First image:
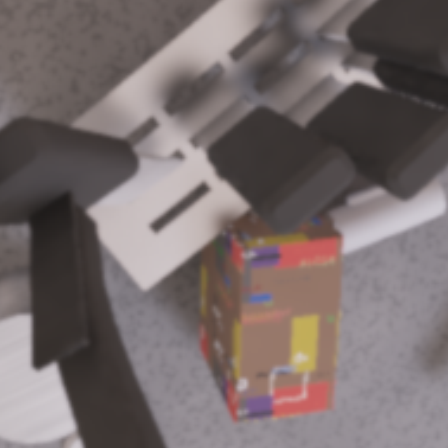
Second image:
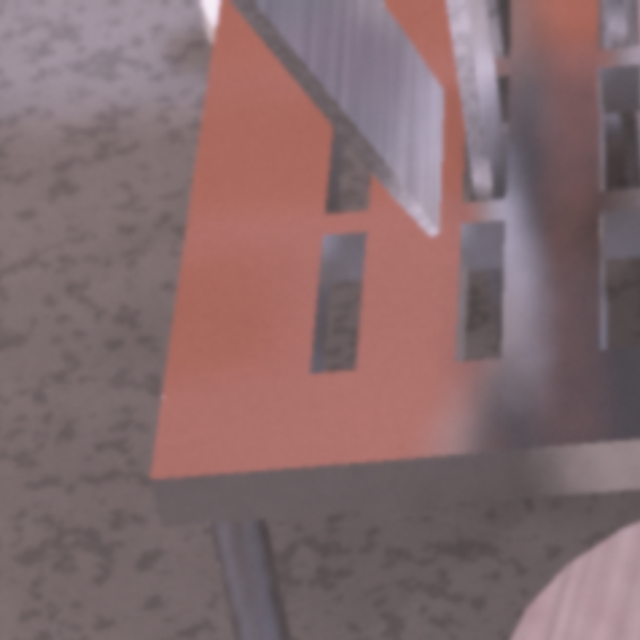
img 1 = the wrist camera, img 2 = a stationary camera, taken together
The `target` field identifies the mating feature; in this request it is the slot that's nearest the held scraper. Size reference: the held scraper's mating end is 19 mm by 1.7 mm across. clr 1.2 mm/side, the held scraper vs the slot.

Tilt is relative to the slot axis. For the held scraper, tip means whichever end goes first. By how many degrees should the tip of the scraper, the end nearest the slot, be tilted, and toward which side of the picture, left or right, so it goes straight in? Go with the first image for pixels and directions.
20.9° to the left
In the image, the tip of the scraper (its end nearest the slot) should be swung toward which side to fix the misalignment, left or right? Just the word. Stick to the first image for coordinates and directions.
left
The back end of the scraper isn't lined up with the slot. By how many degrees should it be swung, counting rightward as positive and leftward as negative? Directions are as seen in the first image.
+20.9°
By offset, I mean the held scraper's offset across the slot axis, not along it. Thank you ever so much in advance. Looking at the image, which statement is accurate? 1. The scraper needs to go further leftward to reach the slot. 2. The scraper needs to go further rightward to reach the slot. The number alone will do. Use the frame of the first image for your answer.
2
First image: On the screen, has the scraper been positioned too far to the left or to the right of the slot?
It has been positioned too far to the left.
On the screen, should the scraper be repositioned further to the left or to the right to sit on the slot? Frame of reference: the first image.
It should be repositioned further to the right.
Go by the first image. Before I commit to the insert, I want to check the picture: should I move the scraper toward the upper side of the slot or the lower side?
Move it toward the lower side in the picture.
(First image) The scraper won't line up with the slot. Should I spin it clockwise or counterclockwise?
Spin it 2.5° counterclockwise.
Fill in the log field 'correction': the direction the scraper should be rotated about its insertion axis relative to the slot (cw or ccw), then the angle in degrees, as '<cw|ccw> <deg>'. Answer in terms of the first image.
ccw 2.5
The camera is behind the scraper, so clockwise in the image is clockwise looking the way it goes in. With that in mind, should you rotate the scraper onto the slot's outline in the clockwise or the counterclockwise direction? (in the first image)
Rotate it in the counterclockwise direction.
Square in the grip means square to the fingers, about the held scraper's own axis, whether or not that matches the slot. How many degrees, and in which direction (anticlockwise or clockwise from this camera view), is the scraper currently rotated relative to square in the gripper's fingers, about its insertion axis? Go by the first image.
1.8°, clockwise
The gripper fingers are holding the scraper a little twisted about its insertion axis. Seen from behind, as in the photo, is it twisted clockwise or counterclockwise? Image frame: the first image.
Clockwise
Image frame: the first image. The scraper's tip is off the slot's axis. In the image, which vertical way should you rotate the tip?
Up
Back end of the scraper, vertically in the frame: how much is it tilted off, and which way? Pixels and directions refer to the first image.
13.5°, up
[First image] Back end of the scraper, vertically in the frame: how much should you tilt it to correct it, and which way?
13.5°, down
